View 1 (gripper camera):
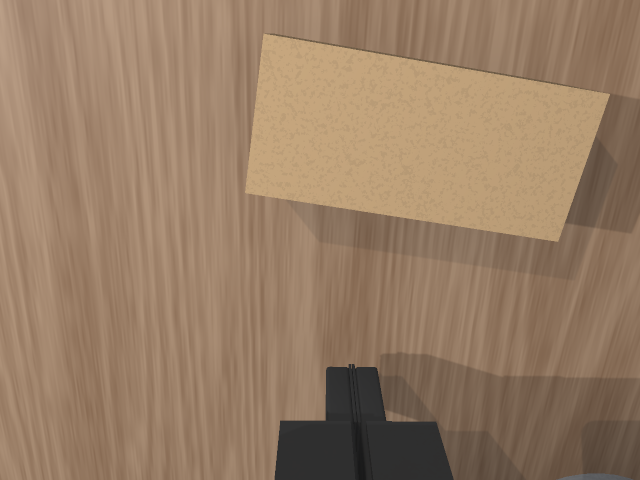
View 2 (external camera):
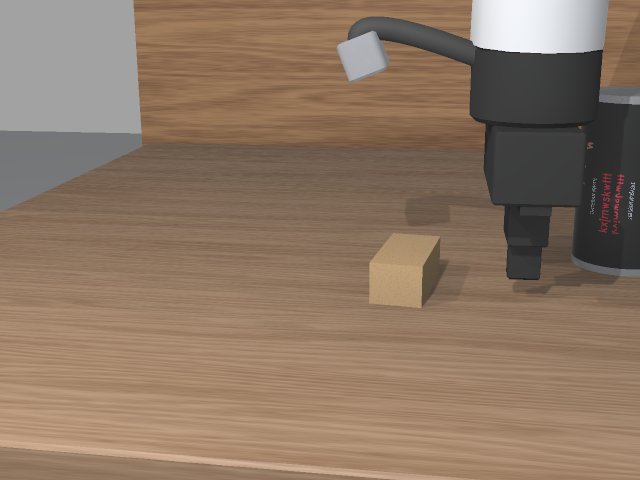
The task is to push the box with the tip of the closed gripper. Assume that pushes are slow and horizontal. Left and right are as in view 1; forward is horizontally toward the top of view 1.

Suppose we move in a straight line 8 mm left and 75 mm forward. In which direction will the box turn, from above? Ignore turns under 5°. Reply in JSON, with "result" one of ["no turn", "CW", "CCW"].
{"result": "CW"}
